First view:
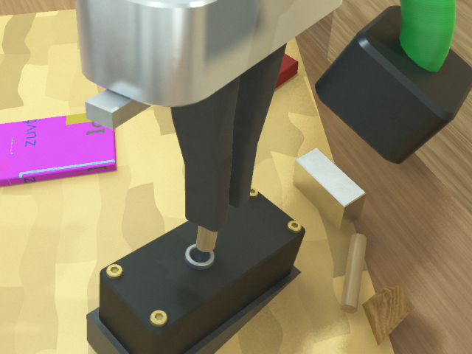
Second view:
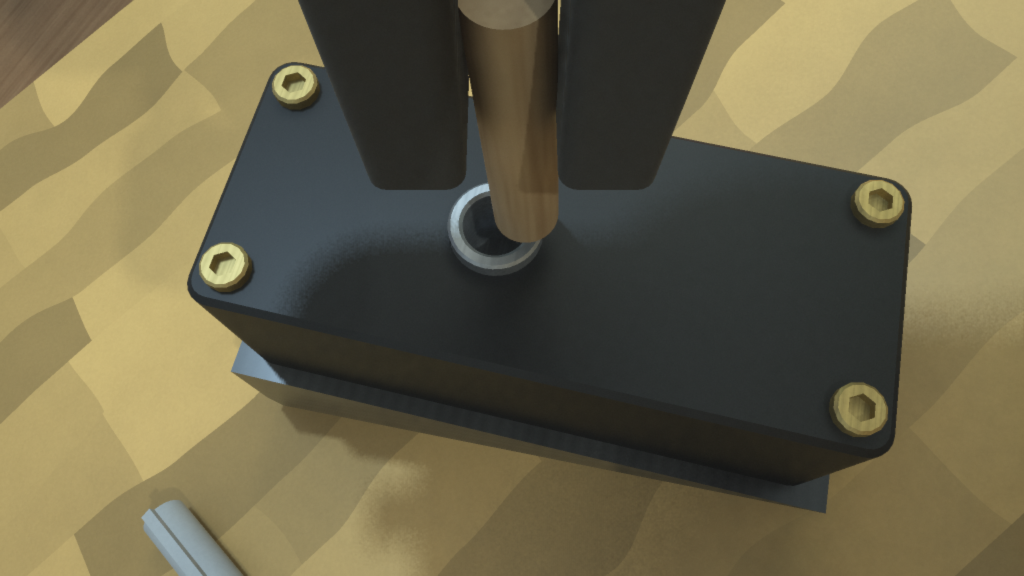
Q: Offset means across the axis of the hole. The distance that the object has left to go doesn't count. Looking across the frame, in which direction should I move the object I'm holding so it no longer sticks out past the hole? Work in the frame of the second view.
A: To the left.
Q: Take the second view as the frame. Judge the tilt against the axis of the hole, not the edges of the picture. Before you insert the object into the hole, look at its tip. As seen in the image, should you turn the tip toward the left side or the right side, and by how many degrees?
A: The left side, 2 degrees
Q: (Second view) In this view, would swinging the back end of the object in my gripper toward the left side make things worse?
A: Yes
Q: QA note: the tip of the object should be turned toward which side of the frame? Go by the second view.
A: Left
